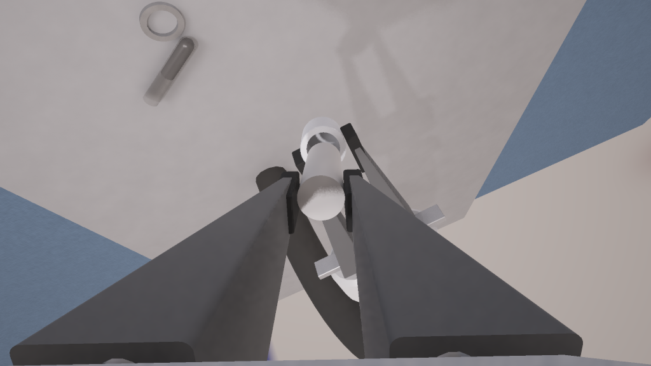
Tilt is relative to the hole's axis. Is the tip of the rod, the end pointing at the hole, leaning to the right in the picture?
Yes
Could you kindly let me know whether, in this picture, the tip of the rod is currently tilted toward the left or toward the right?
The tip is tilted toward the right.
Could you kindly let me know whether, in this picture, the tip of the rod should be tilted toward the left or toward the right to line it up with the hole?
The tip should be tilted toward the left.
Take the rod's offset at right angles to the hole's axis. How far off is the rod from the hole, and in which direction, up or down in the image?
2.6 mm down
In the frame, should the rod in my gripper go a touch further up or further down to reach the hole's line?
up
